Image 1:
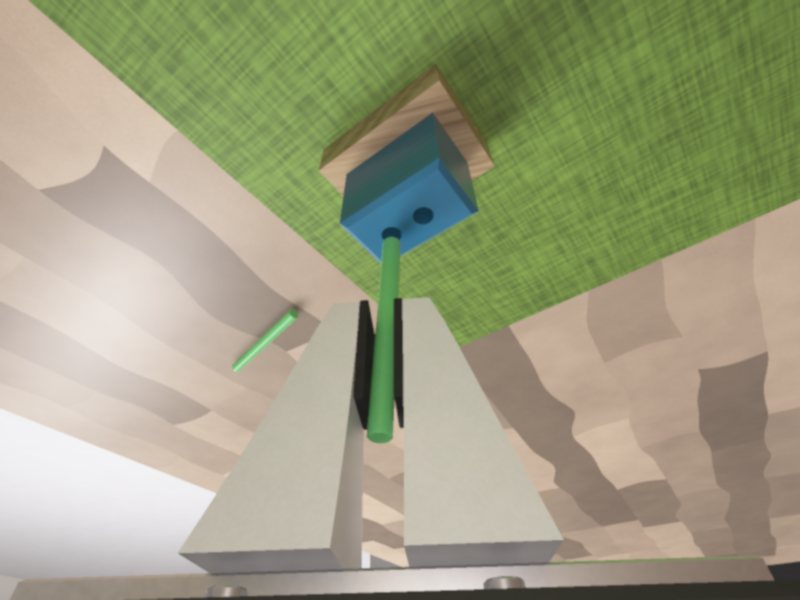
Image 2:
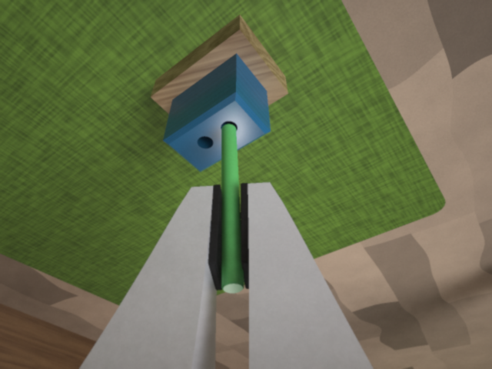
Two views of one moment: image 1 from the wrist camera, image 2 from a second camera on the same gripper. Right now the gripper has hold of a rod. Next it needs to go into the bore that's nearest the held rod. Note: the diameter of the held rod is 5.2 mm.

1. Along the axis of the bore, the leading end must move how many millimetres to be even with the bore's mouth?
2.5 mm
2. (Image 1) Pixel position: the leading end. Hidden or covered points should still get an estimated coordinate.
[391, 243]
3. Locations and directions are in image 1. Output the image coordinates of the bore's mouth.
[391, 235]
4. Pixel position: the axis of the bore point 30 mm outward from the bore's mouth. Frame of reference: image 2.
[227, 189]
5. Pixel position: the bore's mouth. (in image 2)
[229, 127]
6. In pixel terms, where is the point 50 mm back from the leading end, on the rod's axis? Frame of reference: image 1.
[382, 392]
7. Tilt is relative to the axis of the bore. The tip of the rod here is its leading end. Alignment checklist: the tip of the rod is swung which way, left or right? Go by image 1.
right
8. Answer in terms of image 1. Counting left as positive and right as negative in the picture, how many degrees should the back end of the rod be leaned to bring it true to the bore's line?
-2°
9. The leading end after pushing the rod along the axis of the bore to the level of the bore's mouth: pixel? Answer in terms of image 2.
[228, 125]
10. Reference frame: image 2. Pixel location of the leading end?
[228, 129]
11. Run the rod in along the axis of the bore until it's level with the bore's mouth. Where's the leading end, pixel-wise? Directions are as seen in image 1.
[391, 238]
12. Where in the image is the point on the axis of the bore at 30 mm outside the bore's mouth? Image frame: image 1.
[391, 310]
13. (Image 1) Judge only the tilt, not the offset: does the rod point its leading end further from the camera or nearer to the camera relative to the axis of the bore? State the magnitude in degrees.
0 deg
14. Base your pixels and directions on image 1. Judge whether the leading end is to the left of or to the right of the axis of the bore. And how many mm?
right, 0.1 mm
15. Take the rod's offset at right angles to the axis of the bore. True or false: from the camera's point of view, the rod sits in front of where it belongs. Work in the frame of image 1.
False
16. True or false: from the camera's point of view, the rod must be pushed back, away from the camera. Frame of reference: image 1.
False
